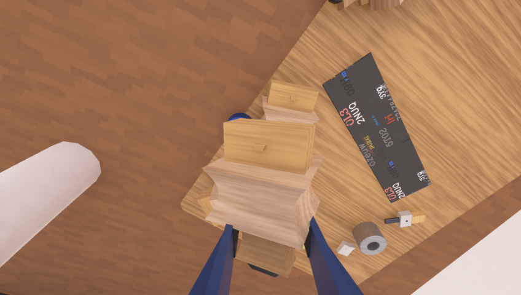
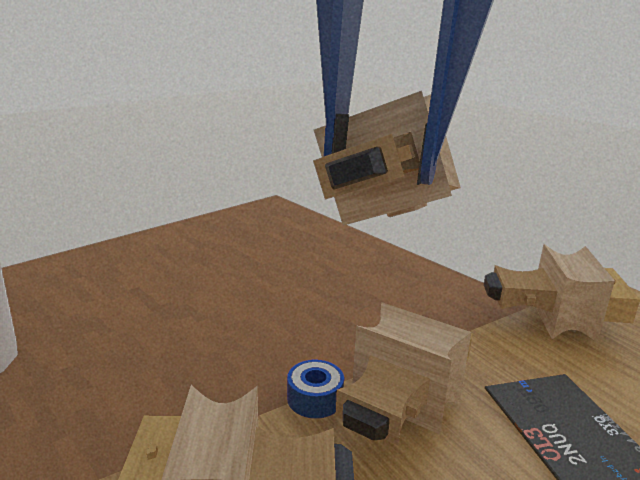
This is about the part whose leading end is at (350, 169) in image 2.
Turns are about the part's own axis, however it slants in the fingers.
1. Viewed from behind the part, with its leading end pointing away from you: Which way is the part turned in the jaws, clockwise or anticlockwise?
clockwise
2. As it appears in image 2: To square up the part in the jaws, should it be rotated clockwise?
yes
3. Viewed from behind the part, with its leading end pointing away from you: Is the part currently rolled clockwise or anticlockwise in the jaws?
clockwise
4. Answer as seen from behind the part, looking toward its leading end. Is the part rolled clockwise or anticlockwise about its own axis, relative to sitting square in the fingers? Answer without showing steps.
clockwise
